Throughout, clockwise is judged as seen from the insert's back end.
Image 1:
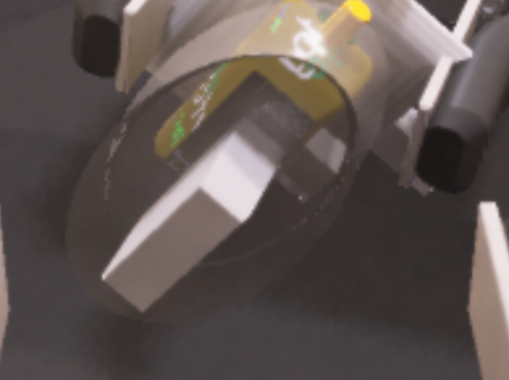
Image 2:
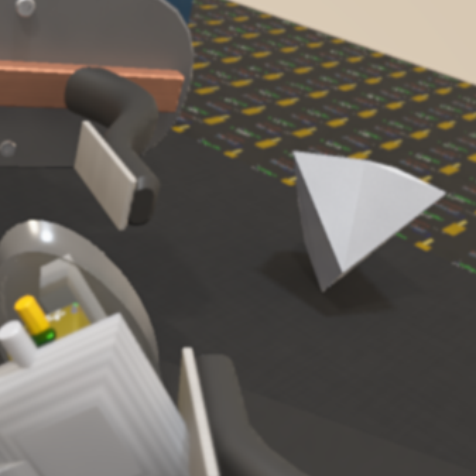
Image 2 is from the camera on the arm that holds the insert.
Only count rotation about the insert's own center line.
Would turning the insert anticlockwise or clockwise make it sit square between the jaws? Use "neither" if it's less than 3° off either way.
clockwise
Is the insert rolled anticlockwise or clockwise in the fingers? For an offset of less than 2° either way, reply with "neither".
anticlockwise
